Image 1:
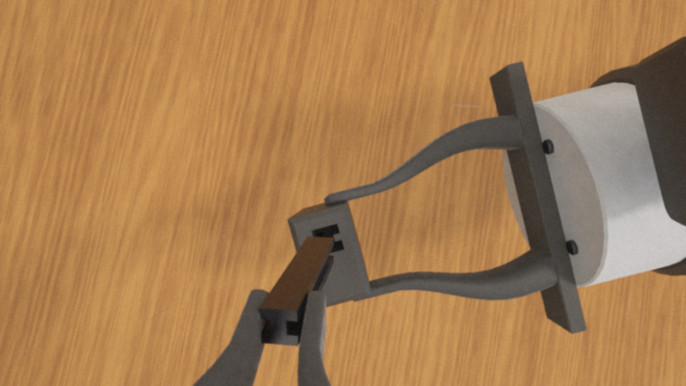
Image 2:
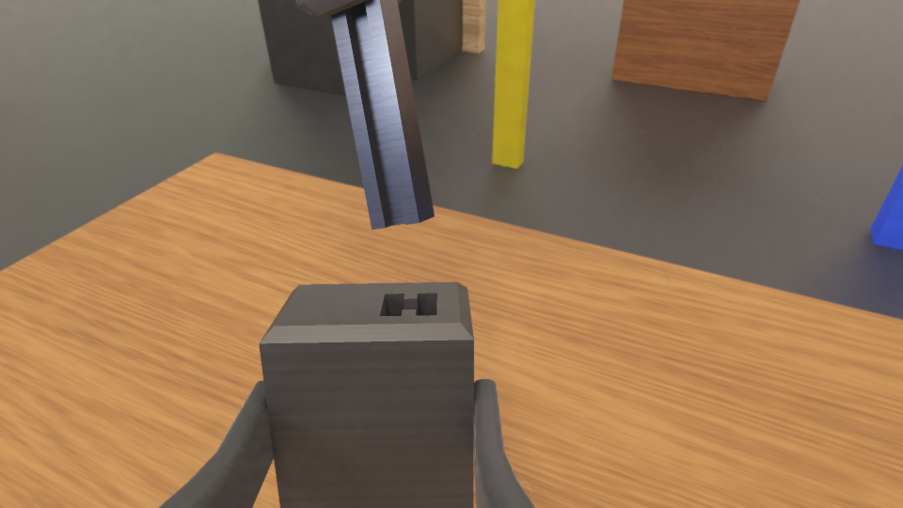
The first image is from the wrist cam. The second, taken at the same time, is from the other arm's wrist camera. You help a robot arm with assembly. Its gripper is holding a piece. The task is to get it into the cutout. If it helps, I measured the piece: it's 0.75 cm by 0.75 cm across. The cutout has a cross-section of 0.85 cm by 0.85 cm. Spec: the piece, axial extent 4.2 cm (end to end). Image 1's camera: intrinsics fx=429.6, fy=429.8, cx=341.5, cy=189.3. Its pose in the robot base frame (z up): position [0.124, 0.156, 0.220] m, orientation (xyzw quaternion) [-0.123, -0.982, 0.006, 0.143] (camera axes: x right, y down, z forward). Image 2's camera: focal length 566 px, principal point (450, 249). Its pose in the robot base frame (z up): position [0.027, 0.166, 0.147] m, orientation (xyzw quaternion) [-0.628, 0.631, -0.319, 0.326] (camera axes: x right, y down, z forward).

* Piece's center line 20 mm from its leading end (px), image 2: (379, 89)
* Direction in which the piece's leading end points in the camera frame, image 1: [0.15, -0.22, 0.96]
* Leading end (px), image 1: (320, 249)
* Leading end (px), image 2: (404, 223)
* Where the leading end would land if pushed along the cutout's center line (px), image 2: (407, 299)
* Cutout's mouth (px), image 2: (409, 304)
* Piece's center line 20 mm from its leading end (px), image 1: (304, 279)
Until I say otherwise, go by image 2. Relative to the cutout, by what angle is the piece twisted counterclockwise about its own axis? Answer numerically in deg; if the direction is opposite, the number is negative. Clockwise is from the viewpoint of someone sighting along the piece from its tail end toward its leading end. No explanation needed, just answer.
-16
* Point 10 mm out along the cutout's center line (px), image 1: (326, 244)
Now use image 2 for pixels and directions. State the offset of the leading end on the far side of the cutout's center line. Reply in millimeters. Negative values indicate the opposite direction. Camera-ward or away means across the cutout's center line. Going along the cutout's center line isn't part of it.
1.7
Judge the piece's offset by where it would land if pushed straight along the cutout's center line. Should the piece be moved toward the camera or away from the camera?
toward the camera
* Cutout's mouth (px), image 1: (327, 240)
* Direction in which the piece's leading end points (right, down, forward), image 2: [0.17, 0.98, 0.13]
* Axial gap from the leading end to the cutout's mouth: 12.6 mm
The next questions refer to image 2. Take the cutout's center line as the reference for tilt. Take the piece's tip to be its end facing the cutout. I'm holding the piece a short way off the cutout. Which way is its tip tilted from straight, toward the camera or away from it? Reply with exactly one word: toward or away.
toward
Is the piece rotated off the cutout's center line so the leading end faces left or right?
Right
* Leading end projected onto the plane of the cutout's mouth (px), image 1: (323, 242)
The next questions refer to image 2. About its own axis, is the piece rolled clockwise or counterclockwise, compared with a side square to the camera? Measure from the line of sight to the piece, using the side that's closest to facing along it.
Clockwise
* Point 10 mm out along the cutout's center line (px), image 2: (407, 243)
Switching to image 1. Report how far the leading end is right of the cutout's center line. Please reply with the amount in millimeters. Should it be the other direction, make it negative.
-1.5
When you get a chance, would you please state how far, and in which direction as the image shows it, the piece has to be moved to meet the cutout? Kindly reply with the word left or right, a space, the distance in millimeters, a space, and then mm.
right 1.5 mm
